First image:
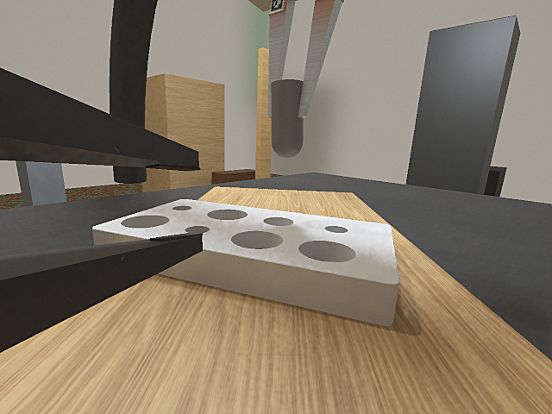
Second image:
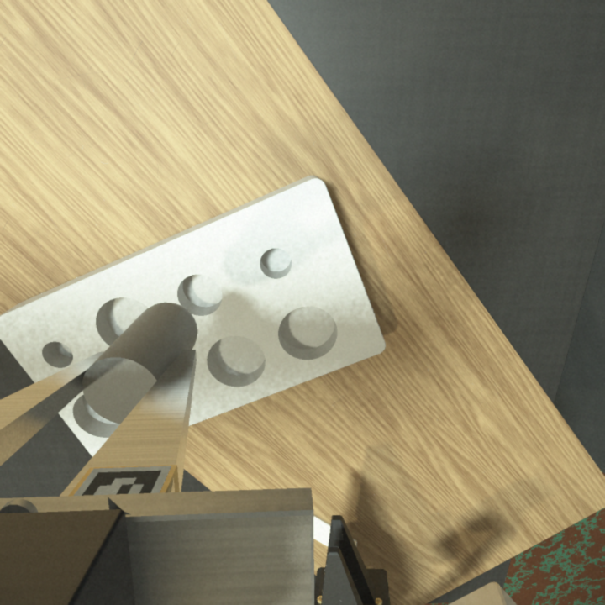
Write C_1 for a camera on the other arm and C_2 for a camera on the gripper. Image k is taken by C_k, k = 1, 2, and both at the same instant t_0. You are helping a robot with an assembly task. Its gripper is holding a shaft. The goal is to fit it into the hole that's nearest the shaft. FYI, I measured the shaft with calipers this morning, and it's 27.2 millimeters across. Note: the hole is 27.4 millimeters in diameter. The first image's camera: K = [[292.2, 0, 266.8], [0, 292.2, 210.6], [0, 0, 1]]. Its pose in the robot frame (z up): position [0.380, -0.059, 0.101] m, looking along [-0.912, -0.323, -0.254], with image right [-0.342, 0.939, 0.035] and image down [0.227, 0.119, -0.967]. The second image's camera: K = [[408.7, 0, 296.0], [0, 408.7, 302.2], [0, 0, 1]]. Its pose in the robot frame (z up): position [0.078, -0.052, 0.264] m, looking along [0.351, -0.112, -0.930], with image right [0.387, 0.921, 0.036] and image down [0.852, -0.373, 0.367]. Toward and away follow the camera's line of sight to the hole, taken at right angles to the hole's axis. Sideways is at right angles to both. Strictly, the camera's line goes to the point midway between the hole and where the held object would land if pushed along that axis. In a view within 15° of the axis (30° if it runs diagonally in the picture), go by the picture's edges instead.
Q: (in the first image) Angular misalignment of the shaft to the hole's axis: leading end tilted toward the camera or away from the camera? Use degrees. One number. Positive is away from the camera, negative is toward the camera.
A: -2.4

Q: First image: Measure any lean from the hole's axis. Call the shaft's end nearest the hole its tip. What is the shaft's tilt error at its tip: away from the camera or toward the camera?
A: The tip is off by 2.4° toward the camera.

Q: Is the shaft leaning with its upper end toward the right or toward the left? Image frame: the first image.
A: Its upper end is leaning toward the left.

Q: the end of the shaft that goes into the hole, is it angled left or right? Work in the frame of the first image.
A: right
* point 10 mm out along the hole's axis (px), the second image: [196, 301]
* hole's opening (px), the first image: [278, 221]
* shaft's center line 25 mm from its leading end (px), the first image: [287, 128]
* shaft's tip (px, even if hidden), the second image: [175, 320]
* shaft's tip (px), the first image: [287, 157]
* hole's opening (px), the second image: [199, 295]
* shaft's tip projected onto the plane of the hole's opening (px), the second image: [197, 282]
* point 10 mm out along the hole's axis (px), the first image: [279, 210]

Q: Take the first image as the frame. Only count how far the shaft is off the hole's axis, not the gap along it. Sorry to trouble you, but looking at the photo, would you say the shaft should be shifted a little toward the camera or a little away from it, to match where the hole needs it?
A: toward

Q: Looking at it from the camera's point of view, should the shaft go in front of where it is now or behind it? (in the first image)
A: front
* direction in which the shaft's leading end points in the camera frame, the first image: [0.01, 0.98, 0.21]
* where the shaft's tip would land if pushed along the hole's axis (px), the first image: [283, 219]
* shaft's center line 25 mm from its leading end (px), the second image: [157, 344]

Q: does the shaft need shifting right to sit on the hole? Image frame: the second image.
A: yes

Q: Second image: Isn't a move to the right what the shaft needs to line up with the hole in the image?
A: Yes
